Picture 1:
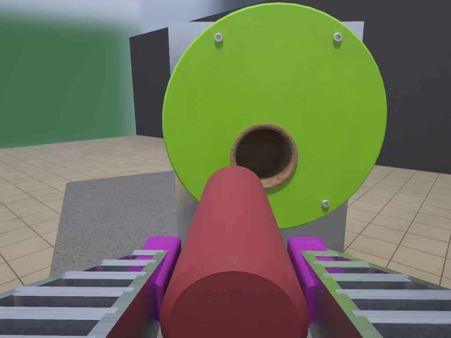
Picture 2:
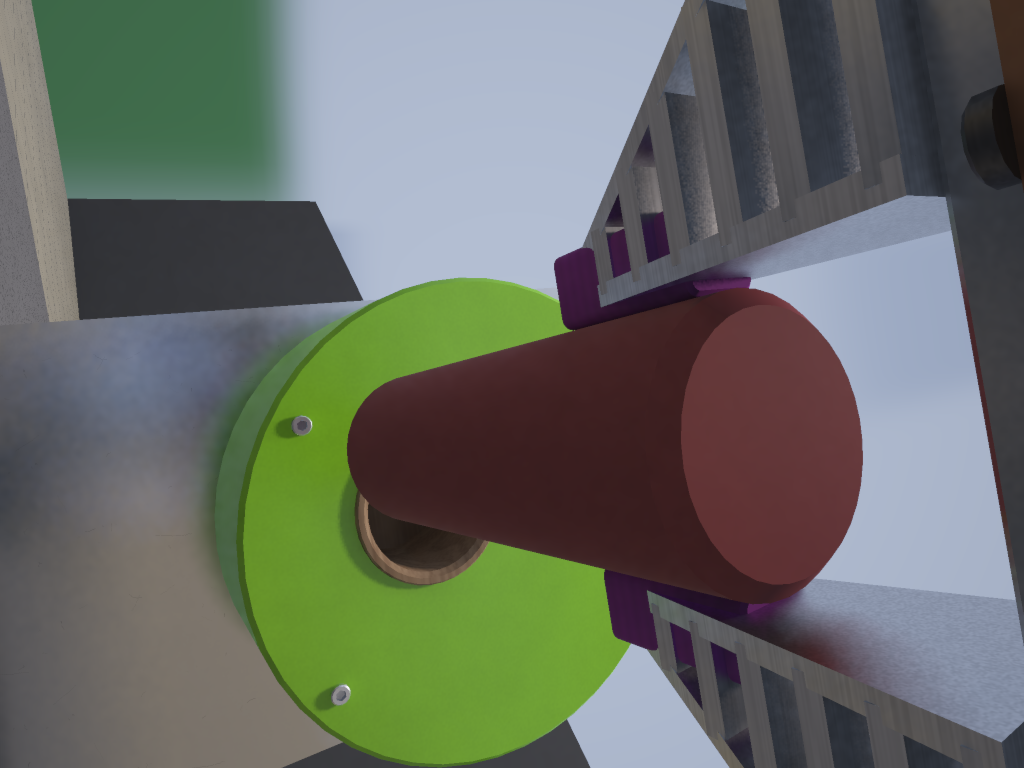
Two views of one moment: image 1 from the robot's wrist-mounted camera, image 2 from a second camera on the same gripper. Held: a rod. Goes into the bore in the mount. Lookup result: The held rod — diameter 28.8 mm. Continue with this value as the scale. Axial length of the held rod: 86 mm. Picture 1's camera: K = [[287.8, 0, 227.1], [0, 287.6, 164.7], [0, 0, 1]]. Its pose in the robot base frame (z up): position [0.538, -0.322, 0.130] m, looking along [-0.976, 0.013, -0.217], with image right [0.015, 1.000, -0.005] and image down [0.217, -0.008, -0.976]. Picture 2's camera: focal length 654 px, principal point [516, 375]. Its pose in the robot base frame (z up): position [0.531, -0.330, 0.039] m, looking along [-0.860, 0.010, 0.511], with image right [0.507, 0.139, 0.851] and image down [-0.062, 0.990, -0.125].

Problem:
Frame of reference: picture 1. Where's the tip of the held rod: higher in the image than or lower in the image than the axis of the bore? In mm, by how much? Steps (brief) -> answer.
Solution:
Tip at [234, 194], bore at [264, 157]
Gap along the axis ≈ 26.4 mm
Pushed straight in, it lands at [232, 179]
Its miss has a component of 22.0 px down in the image
Scale that way ≈ 1.73 px/mm
Offset = 22.0 / 1.73 = 12.7 mm
Final answer: Lower, 12.7 mm
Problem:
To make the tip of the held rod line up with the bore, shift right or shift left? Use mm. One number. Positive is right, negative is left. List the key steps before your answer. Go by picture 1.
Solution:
Tip at [234, 194], bore at [264, 157]
Gap along the axis ≈ 26.4 mm
Pushed straight in, it lands at [232, 179]
Its miss has a component of 31.5 px left
Scale that way ≈ 1.78 px/mm
Offset = 31.5 / 1.78 = 17.7 mm
Final answer: +17.7
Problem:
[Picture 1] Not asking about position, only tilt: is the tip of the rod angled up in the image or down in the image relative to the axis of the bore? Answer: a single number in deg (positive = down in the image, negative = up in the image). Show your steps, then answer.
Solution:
Tip at [234, 194]
50 mm back along its center line: [234, 242]
If it were straight, that would be at [239, 245]
The difference has a component of 2.6 px up in the image
At about 2.98 px/mm, that's 2.6 / 2.98 = 0.9 mm
Its rear end leans asin(0.9 / 50) = 1° that way, so its tip points down in the image
Final answer: +1
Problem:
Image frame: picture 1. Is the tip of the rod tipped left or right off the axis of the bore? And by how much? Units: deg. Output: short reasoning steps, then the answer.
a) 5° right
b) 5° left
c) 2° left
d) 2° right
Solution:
Tip at [234, 194]
50 mm back along its center line: [234, 242]
If it were straight, that would be at [239, 245]
The difference has a component of 5.9 px left
At about 3.25 px/mm, that's 5.9 / 3.25 = 1.8 mm
Its rear end leans asin(1.8 / 50) = 2° that way, so its tip points right
Final answer: d
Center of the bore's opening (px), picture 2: [432, 506]
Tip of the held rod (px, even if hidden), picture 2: [414, 447]
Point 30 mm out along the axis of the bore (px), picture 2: [490, 522]
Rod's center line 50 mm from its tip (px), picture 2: [556, 445]
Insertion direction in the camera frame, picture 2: [-0.51, 0.06, 0.86]
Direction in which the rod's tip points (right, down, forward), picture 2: [-0.52, 0.10, 0.85]
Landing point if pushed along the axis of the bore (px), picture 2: [373, 443]
